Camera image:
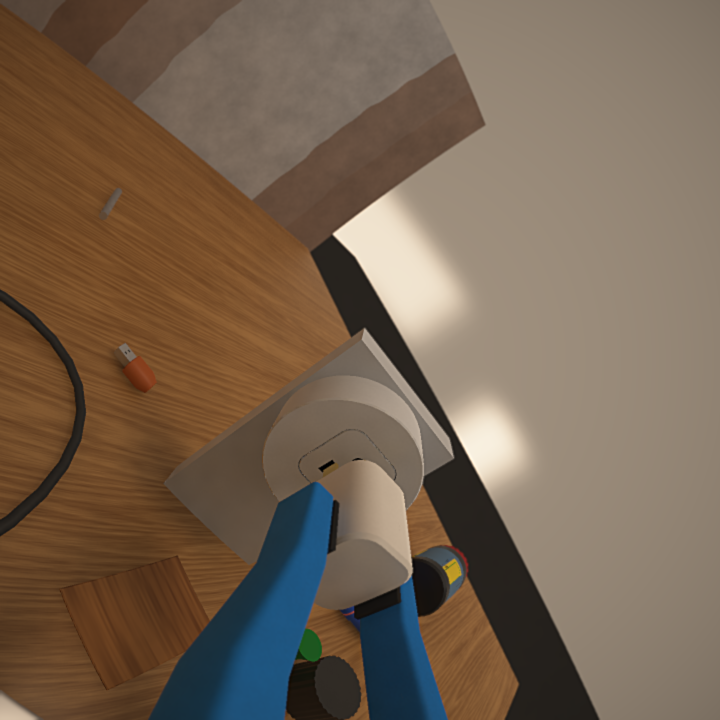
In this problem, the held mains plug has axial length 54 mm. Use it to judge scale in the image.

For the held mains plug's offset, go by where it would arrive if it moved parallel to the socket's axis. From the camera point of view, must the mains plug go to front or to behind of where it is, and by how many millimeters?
To behind, 2.6 mm
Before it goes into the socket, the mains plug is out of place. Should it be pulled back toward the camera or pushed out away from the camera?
Pushed out
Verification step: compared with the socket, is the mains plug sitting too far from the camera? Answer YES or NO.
NO
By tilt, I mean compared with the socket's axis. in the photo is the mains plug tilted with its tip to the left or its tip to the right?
left
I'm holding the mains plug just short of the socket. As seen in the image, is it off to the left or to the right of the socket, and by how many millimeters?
To the right, 1.8 mm
